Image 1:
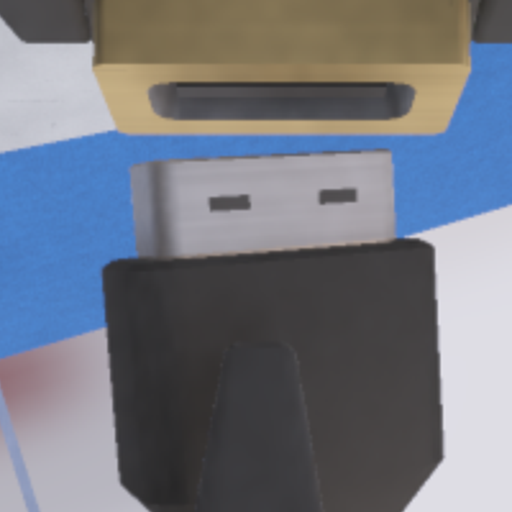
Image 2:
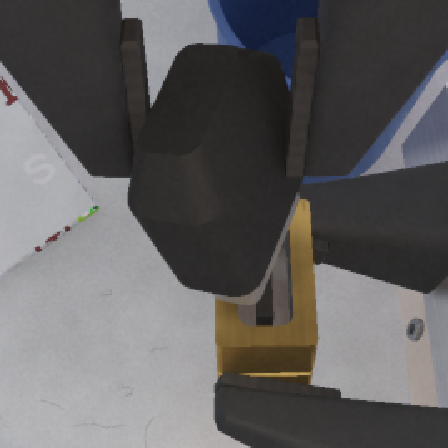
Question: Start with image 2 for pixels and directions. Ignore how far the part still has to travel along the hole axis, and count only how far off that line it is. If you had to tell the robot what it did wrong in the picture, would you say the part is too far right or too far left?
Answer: I'd say it's too far left.
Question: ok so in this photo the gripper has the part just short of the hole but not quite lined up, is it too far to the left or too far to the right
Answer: too far to the left
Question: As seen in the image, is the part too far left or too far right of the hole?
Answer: Too far left
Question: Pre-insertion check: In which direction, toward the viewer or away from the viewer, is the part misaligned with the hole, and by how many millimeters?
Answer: Away from the viewer, 1.4 mm
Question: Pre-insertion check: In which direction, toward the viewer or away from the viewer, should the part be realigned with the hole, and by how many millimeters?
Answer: Toward the viewer, 1.4 mm
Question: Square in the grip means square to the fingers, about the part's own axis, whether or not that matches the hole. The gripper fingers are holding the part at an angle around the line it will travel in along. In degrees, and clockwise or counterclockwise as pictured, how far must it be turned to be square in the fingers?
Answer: 22 degrees, counterclockwise
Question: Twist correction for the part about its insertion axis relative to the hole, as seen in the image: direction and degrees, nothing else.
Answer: counterclockwise 22°
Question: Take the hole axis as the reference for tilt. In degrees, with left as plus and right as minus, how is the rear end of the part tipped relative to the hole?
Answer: +15°
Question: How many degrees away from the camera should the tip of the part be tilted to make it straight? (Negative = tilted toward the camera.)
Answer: -5°
